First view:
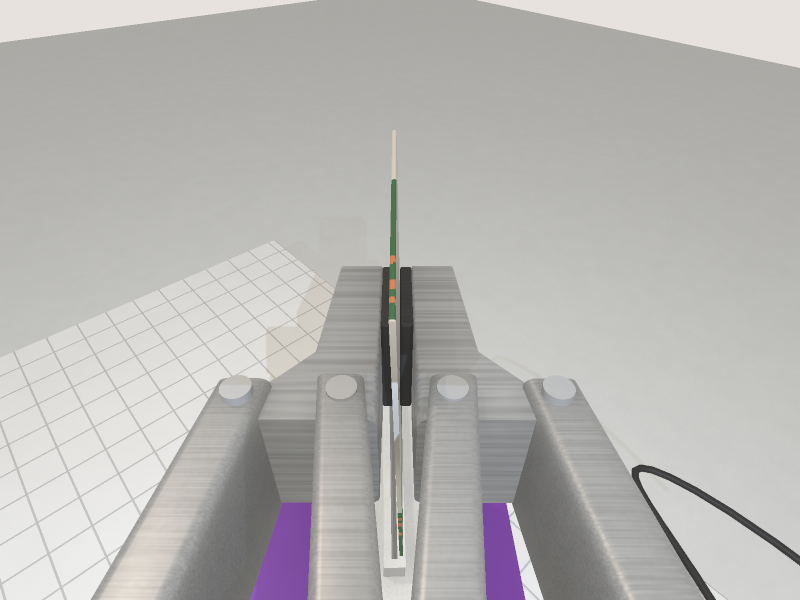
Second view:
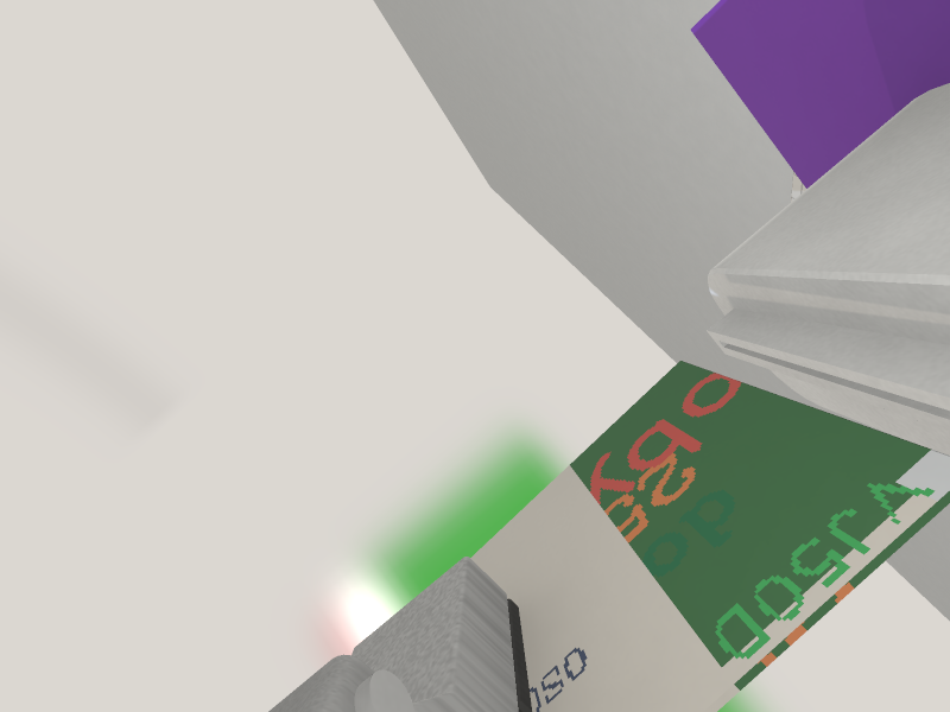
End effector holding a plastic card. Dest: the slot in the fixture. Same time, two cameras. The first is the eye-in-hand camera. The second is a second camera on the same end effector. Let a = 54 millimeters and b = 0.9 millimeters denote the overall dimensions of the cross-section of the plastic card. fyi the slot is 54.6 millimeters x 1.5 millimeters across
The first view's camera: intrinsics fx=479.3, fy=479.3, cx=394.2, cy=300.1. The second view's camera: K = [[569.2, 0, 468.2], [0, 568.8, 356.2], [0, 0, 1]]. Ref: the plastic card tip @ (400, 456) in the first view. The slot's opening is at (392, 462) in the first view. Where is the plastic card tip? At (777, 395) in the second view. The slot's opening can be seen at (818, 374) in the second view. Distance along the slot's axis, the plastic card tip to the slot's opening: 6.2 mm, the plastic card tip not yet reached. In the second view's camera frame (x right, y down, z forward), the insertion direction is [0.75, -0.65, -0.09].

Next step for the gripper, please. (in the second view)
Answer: Swing the plastic card's rear end 3.8 deg toward the top of the picture, pivoting on its tip. Move the plastic card 1.1 mm toward the bottom of the picture and 2.4 mm to the far side. Then guide it straight in.
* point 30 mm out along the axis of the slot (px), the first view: (395, 401)
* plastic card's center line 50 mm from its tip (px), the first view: (397, 343)
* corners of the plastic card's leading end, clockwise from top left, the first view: (399, 383), (401, 383), (403, 550), (399, 550)
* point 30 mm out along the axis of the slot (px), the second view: (638, 518)
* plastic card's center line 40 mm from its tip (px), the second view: (550, 605)
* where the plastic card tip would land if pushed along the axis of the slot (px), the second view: (816, 364)
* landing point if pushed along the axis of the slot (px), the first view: (400, 467)
